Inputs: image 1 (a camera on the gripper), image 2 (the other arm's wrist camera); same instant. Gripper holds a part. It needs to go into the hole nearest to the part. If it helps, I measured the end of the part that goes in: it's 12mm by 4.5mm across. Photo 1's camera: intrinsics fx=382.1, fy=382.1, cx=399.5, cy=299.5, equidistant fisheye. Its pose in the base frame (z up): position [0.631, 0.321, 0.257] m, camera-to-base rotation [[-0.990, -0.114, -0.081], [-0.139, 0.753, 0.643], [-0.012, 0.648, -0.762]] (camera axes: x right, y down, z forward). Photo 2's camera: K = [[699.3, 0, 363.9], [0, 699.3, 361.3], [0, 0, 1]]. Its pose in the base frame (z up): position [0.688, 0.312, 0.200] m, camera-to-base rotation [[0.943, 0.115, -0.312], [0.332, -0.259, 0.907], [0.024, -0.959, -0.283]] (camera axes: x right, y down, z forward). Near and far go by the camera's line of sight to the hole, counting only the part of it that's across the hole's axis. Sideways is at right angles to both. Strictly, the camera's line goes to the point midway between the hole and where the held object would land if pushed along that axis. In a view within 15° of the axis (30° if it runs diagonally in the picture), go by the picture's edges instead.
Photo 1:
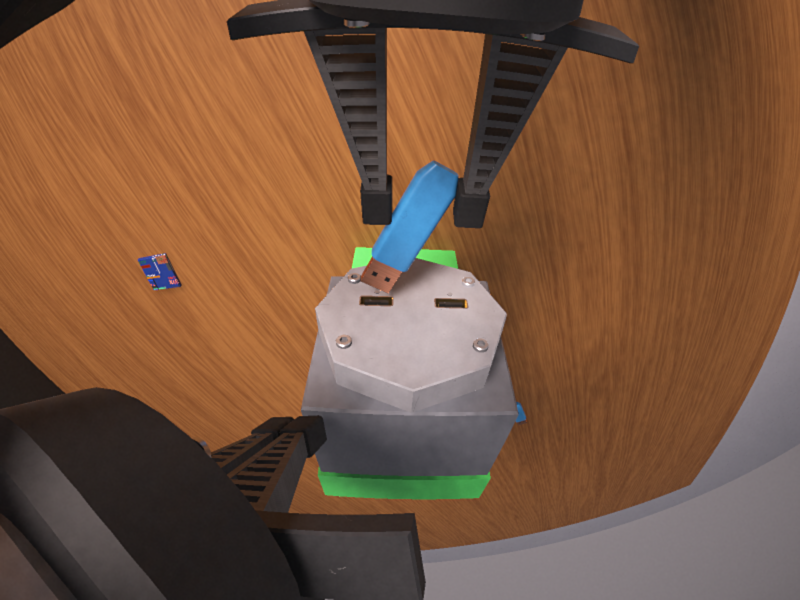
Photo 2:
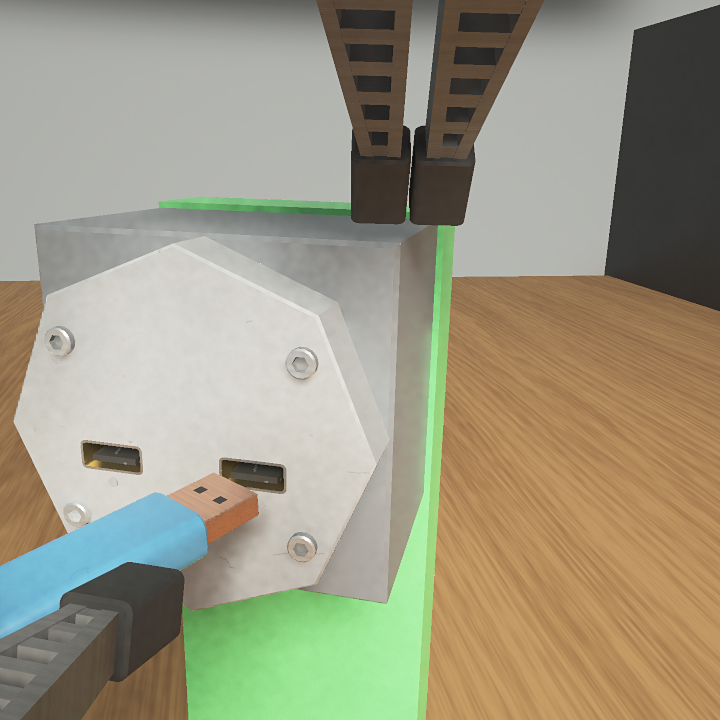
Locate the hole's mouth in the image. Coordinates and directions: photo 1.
[376, 300]
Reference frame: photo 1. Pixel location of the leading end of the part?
[374, 284]
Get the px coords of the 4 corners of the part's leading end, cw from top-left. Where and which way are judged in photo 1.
[361, 275], [388, 287], [388, 294], [360, 281]
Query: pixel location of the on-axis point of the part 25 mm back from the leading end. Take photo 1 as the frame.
[405, 232]
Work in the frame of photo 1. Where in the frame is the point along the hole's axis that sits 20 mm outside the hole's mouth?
[375, 259]
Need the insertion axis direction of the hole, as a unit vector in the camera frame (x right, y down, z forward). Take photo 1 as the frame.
[-0.03, 0.76, 0.65]
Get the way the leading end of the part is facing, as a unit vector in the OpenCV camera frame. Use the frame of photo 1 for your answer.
[-0.47, 0.71, 0.51]
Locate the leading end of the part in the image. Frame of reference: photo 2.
[236, 492]
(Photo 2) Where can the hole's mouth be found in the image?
[252, 475]
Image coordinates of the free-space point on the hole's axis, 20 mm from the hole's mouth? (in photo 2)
[206, 526]
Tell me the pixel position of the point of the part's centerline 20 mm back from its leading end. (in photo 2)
[139, 544]
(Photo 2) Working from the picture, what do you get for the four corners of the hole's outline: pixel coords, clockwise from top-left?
[221, 459], [283, 467], [283, 491], [222, 483]
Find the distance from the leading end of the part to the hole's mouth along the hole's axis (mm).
8.9
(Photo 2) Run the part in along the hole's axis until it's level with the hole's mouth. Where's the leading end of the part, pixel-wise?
[254, 472]
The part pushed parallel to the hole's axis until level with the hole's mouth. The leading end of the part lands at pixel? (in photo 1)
[374, 302]
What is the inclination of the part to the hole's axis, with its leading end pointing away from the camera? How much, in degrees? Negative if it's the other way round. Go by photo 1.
-3
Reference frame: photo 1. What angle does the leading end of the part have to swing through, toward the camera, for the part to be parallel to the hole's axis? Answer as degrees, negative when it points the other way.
-3
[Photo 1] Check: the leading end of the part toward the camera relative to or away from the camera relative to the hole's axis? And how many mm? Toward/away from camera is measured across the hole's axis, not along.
0.7 mm toward
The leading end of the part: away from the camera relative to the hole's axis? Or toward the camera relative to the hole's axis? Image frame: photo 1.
Toward
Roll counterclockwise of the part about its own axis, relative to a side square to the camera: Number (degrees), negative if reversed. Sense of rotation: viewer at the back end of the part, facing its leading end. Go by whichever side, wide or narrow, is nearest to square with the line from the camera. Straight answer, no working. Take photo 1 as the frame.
14
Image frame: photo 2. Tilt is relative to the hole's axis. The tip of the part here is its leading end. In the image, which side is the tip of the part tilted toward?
Right
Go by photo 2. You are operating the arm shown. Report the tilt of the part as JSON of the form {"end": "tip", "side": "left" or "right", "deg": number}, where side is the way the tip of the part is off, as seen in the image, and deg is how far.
{"end": "tip", "side": "right", "deg": 18}
